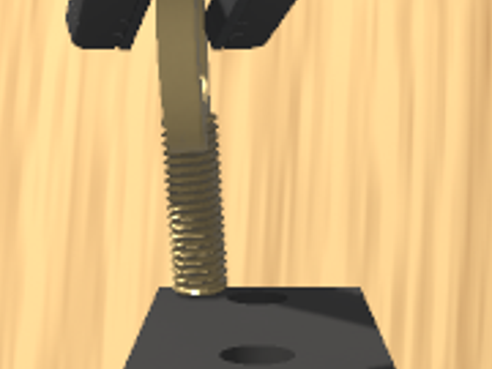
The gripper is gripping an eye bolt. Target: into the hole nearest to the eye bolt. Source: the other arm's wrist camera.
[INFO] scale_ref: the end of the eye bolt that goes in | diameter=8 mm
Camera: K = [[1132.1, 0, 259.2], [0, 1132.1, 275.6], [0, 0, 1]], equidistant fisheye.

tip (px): [200, 287]
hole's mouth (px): [257, 297]
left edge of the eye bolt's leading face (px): [173, 288]
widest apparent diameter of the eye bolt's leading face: 54 px
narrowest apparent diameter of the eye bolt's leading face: 17 px
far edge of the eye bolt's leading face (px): [201, 279]
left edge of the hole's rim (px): [226, 298]
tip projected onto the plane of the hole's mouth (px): [200, 294]
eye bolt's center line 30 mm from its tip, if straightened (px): [199, 72]
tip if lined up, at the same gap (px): [257, 291]
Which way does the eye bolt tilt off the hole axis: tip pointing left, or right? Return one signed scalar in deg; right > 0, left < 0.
3
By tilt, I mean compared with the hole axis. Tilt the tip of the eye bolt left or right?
Left
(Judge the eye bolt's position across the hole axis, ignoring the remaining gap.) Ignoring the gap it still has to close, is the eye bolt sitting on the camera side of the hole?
No
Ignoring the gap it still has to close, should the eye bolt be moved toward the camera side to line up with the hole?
Yes
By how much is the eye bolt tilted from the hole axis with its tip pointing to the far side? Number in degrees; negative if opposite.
7
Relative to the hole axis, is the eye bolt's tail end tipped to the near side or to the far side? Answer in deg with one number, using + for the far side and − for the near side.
-7
